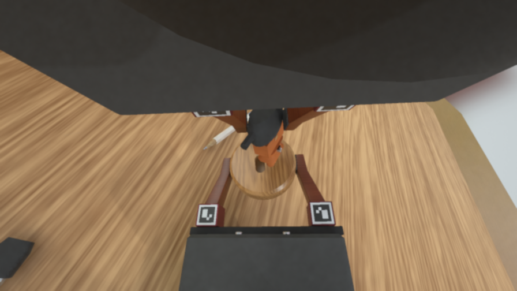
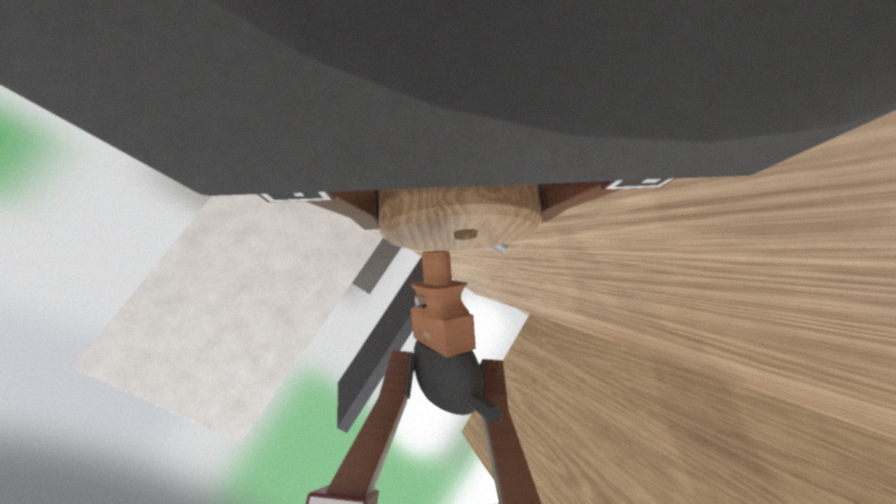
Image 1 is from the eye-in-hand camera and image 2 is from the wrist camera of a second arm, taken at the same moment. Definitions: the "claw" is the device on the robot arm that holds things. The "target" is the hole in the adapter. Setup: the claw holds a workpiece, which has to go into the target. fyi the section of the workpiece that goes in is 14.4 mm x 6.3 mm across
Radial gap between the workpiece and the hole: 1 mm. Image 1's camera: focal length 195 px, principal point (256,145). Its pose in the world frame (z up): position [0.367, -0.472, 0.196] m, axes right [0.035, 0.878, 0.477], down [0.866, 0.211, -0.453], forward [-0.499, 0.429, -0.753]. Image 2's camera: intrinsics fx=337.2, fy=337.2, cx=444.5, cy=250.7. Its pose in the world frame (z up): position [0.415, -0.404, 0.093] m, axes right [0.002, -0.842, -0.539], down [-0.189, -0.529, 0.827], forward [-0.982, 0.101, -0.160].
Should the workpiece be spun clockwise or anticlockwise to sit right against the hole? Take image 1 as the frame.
anticlockwise
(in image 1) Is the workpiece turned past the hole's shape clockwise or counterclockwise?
clockwise
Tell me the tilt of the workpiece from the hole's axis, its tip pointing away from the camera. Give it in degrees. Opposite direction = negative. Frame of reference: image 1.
-14
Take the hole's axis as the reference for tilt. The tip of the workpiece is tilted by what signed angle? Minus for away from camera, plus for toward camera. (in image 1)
+14°
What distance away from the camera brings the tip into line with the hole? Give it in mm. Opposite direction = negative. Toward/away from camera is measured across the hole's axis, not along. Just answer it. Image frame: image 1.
2.2
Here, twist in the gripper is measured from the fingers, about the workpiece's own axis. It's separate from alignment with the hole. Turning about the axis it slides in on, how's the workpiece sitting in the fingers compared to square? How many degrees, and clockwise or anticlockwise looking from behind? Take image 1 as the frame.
32 degrees clockwise
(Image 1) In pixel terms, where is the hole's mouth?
(259,163)
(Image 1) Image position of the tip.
(272,160)
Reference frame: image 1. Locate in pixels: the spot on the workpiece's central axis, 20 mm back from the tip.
(269,143)
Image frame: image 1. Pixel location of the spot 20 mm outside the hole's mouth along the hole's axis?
(256,153)
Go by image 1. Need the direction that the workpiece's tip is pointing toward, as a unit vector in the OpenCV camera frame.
[0.16, 0.68, 0.71]
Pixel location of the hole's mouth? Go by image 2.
(465,234)
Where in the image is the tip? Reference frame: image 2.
(435,251)
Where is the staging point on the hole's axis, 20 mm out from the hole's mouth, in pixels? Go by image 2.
(469,290)
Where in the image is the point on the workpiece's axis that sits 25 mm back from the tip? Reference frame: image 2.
(441,321)
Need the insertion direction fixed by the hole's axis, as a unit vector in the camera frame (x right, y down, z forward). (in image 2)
[-0.06, -0.98, 0.19]
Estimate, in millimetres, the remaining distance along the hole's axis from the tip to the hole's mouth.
5.6 mm
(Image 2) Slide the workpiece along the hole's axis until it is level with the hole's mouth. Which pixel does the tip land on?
(434,236)
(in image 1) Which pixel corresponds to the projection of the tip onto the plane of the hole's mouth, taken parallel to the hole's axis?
(273,163)
